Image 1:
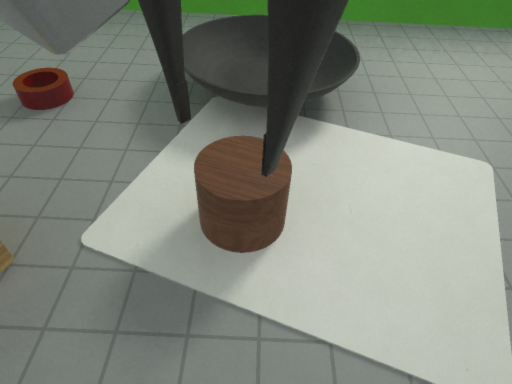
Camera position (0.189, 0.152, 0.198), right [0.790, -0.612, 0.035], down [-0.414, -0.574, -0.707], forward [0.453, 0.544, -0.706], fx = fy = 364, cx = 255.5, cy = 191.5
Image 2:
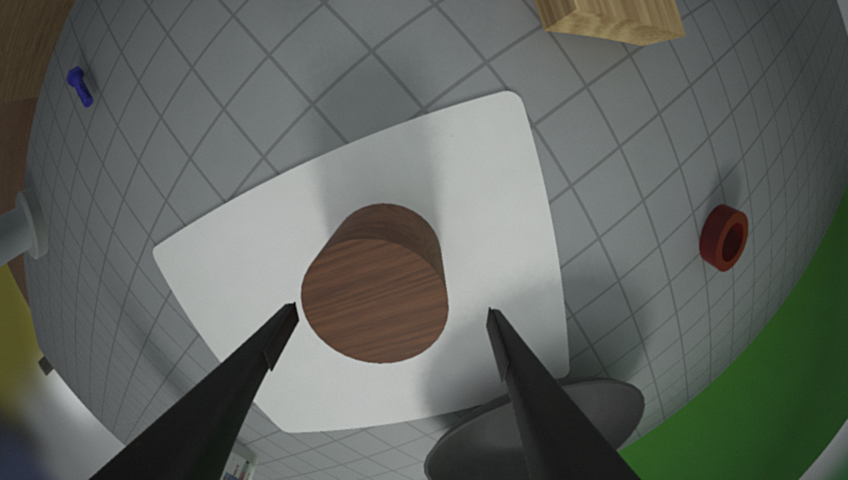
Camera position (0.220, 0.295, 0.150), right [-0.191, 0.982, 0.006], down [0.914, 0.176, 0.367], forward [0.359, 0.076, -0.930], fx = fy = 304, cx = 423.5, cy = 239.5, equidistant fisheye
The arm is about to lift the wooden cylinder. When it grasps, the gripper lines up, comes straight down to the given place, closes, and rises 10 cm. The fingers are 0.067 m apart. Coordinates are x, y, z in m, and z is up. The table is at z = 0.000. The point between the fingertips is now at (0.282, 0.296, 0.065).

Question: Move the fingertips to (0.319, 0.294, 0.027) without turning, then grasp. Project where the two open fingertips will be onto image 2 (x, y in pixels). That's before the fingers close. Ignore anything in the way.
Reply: (321, 326) and (449, 330)

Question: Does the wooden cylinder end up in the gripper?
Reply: No.

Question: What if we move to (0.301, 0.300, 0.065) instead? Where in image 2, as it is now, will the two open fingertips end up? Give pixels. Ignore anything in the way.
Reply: (309, 350) and (482, 356)

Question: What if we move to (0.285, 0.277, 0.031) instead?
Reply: (285, 265) and (429, 269)

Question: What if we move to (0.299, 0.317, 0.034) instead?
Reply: (365, 311) and (507, 312)

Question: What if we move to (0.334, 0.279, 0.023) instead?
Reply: (297, 335) and (414, 342)

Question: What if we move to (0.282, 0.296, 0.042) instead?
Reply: (316, 279) and (476, 283)

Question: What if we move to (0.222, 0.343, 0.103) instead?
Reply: (504, 192) and (735, 214)
